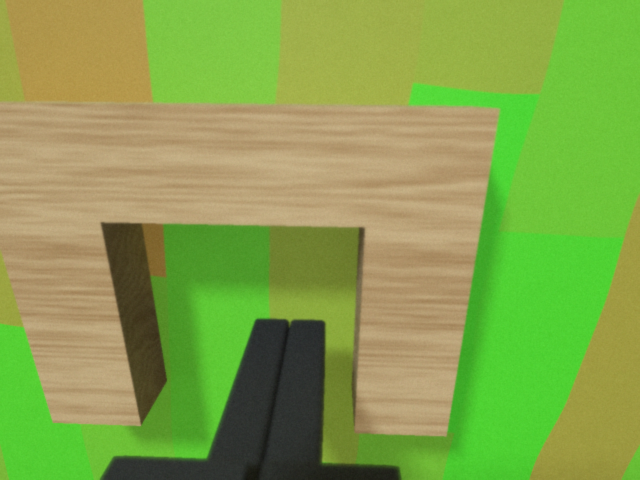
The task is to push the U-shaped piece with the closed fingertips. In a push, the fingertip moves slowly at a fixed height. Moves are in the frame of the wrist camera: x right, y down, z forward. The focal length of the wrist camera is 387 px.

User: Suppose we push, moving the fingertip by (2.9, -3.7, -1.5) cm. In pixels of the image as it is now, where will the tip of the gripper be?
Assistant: (413, 203)

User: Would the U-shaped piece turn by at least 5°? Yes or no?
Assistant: Yes

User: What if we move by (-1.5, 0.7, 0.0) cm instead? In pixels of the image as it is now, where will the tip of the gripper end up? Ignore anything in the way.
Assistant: (234, 374)

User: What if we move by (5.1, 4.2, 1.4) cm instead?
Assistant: (462, 471)

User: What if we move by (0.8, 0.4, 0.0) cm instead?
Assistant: (320, 363)

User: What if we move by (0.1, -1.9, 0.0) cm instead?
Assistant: (294, 275)
